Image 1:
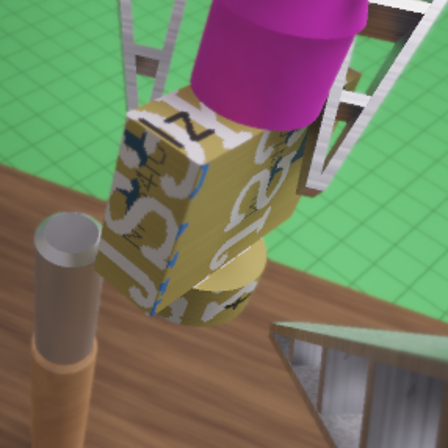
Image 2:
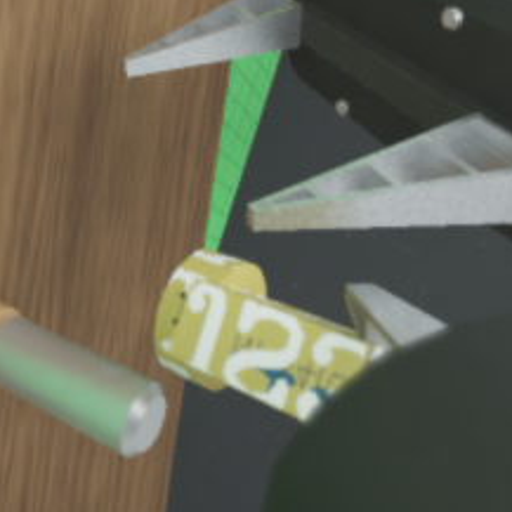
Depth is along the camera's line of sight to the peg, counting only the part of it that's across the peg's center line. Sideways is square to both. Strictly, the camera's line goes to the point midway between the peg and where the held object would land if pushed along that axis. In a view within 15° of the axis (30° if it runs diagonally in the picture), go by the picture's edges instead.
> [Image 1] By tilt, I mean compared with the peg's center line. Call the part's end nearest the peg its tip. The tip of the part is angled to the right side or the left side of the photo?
It is angled to the left side.
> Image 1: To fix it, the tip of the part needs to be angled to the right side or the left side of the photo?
It needs to be angled to the right side.
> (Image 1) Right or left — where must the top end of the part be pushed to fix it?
It must be pushed to the left.
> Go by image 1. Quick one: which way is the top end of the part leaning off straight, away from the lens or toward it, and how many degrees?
Away from the lens, 6°
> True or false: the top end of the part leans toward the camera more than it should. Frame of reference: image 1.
False
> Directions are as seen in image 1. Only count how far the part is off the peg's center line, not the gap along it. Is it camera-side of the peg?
Yes.
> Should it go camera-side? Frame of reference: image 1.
No.
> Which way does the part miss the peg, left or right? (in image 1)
right
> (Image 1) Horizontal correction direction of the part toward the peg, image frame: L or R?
L
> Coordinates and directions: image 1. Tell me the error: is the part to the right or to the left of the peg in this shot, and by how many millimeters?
To the right, 23 millimeters
